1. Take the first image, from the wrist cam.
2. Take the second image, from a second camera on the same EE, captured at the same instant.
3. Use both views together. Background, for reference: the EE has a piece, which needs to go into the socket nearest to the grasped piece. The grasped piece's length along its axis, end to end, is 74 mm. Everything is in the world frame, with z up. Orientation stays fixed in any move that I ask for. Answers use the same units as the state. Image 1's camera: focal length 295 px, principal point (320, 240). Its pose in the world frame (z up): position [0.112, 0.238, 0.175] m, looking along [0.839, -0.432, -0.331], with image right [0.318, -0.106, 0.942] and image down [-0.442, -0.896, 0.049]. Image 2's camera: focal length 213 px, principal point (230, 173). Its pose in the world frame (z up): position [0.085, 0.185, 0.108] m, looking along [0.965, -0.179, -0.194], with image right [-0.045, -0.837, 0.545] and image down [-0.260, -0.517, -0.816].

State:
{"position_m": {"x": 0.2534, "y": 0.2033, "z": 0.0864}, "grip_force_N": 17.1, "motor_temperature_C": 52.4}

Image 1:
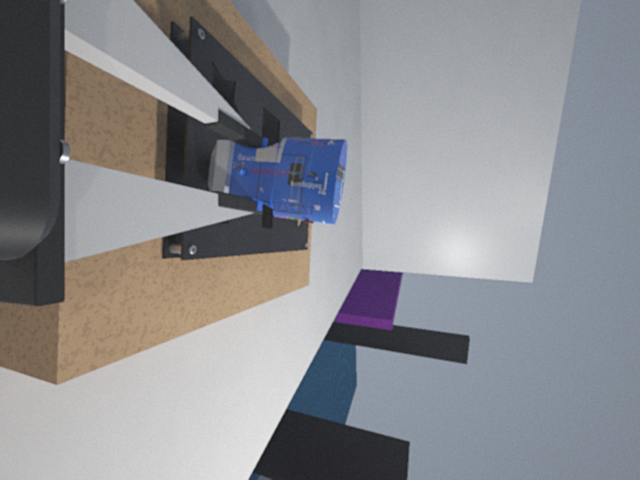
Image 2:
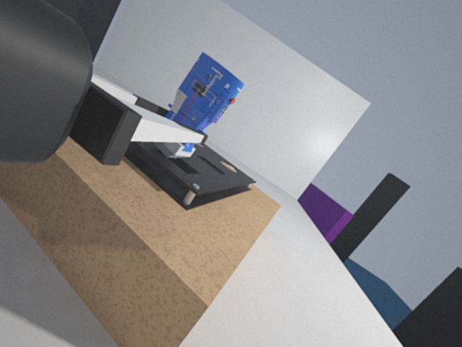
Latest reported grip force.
17.1 N
